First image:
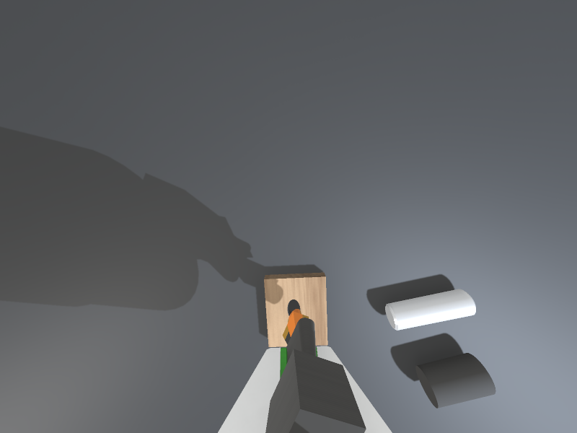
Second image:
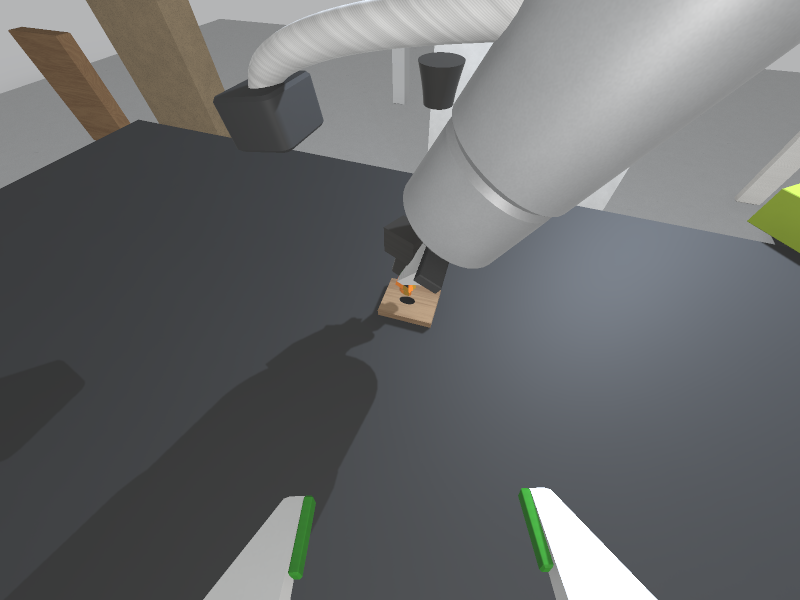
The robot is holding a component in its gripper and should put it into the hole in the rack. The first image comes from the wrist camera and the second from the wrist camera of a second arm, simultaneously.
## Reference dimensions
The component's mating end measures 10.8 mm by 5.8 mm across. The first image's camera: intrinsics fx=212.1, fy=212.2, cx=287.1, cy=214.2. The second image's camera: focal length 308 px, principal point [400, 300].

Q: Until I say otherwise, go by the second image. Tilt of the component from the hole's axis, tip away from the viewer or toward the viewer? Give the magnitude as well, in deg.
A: Toward, 4°
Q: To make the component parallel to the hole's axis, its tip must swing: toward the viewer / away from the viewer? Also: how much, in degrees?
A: Away, 4°
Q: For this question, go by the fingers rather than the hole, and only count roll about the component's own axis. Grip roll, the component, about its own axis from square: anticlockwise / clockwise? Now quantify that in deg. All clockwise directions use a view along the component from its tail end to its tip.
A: Clockwise, 25°
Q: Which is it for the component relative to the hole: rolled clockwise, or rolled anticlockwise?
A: Clockwise
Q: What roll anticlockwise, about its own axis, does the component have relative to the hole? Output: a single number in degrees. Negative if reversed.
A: -25
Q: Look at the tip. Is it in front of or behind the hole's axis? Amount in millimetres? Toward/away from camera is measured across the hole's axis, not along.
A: Behind, 1 mm
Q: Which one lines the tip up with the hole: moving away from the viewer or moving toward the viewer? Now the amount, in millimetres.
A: Toward, 1 mm
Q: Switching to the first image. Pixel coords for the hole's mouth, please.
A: [293, 309]
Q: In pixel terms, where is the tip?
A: [294, 317]
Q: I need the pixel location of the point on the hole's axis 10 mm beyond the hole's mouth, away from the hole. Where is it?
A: [294, 321]
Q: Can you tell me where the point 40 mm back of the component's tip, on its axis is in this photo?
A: [305, 398]
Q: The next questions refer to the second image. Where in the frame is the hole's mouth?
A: [407, 300]
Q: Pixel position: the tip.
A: [405, 291]
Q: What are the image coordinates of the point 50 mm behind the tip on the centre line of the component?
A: [407, 235]
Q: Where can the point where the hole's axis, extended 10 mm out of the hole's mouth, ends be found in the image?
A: [407, 291]
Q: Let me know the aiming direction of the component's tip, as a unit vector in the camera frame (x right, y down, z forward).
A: [-0.02, 0.66, 0.75]
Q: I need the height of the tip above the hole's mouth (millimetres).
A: 9 mm
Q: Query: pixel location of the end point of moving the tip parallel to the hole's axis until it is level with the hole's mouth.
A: [405, 299]
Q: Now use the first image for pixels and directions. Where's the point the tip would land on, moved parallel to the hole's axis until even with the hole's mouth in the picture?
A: [294, 307]
